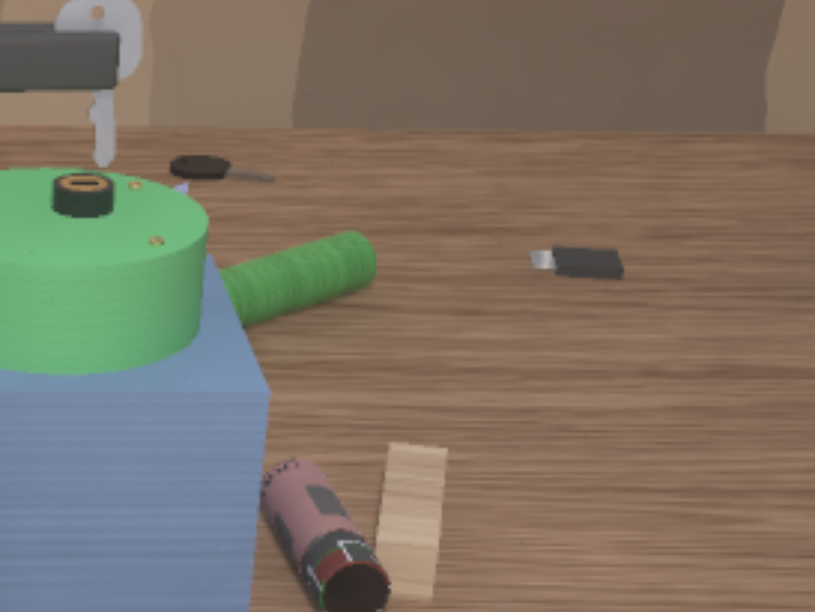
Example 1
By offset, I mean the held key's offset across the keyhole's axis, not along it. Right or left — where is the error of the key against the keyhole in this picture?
Right

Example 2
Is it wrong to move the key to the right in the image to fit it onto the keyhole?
Yes

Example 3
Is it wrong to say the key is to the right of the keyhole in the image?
No

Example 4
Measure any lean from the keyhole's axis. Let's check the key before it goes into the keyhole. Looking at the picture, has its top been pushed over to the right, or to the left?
Left

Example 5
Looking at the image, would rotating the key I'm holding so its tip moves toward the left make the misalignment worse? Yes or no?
No

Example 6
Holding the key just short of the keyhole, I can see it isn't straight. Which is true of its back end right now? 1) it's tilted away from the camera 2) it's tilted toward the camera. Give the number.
1

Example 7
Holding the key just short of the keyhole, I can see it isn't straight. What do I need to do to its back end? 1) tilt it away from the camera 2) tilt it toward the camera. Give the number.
2

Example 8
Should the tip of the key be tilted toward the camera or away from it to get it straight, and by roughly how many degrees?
Away from the camera, 6°
